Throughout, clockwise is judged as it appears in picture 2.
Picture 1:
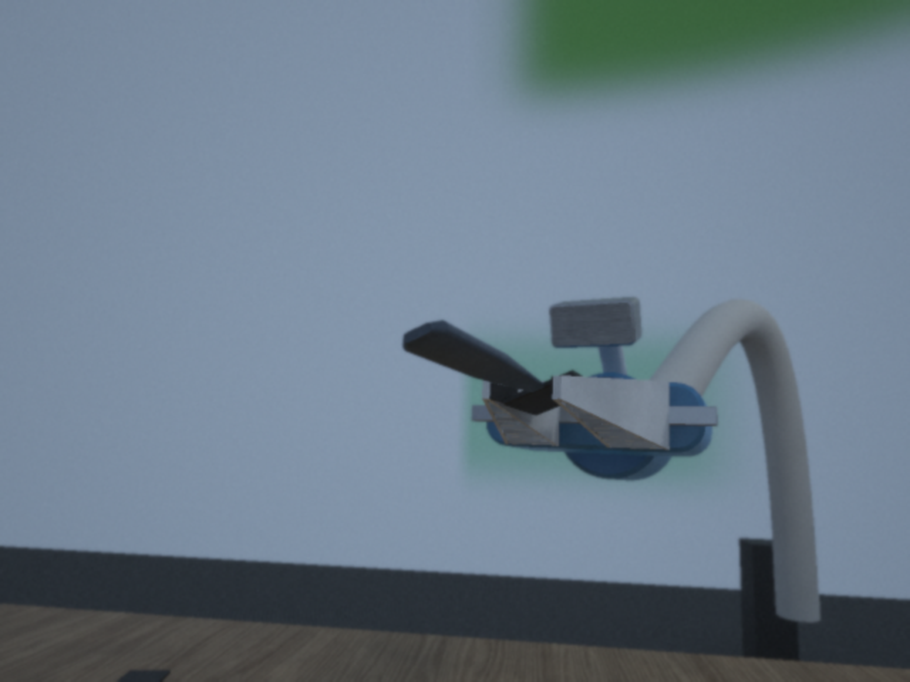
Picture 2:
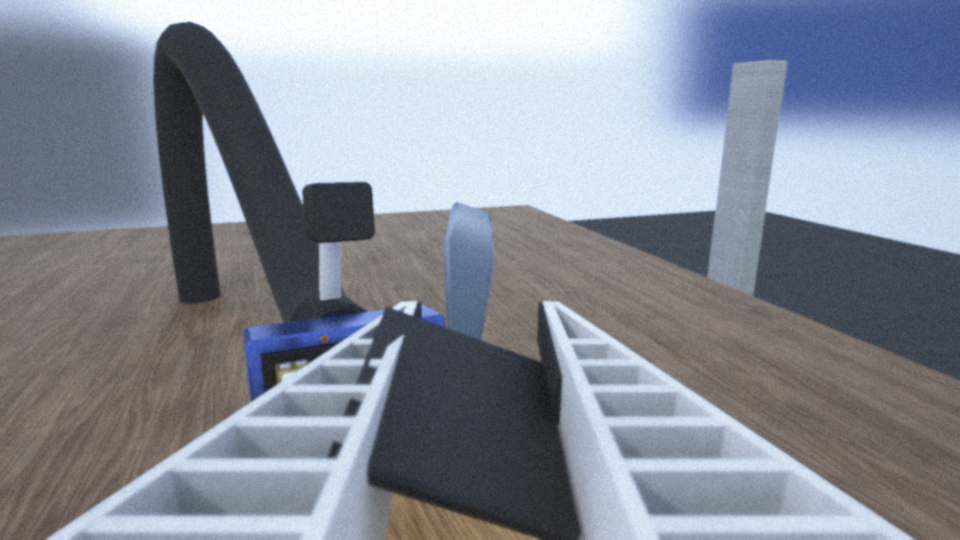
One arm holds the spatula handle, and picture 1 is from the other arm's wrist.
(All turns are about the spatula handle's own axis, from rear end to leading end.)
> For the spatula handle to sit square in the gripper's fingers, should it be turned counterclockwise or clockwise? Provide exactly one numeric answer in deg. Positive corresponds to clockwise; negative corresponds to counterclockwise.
-22
